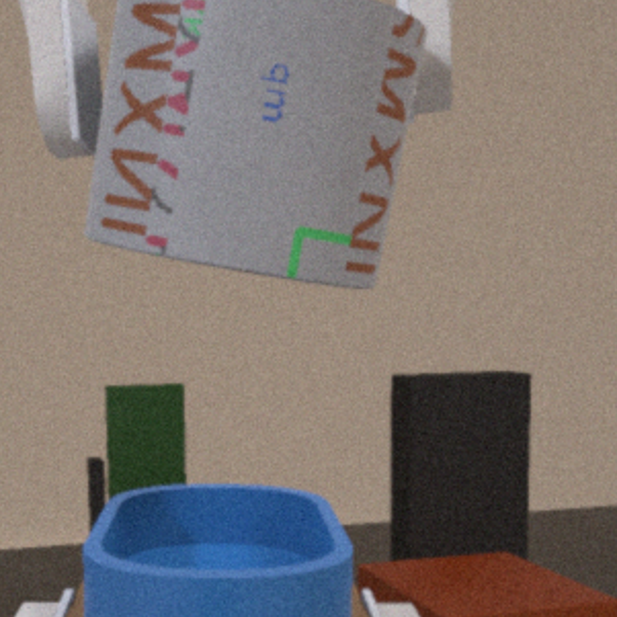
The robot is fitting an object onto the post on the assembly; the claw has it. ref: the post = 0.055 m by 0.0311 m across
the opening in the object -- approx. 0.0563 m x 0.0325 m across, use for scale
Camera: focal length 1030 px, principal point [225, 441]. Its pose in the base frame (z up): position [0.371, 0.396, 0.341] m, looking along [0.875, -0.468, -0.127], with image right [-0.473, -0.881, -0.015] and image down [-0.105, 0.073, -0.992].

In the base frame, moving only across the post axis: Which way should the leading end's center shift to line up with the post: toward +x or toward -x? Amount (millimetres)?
10.2 mm -x
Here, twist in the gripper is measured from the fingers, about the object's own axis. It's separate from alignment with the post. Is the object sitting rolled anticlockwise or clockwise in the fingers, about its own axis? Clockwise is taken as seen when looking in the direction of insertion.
Anticlockwise
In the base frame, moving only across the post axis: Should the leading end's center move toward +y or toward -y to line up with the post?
+y
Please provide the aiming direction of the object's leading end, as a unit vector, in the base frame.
[0.17, 0.12, -0.98]
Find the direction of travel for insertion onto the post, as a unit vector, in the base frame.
[0.02, 0.01, -1.00]
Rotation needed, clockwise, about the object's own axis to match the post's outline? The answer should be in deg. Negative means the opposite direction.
6
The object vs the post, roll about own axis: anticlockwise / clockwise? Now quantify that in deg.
6 degrees anticlockwise
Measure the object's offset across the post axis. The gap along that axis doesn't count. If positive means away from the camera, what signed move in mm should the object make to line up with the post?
-11.6 mm
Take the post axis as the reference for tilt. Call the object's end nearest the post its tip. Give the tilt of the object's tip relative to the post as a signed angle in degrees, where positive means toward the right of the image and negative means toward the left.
-10°
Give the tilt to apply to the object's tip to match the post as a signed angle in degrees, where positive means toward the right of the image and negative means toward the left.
+10°
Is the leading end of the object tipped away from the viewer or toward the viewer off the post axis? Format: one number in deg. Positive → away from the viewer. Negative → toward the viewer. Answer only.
5
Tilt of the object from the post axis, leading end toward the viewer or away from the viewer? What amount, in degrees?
5 degrees away
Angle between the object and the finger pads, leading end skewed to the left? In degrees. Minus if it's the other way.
16
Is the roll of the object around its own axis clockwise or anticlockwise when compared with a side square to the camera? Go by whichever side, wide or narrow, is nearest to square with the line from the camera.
Anticlockwise
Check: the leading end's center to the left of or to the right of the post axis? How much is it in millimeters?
0.1 mm left
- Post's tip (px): [218, 521]
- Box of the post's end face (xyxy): [84, 483, 352, 578]
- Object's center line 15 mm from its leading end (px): [238, 142]
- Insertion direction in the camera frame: [0.00, 0.99, 0.13]
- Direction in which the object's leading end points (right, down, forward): [-0.17, 0.96, 0.21]
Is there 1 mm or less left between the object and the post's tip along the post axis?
No
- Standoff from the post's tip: 34.0 mm
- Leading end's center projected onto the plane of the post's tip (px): [217, 503]
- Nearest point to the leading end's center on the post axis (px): [219, 252]
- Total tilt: 11 degrees
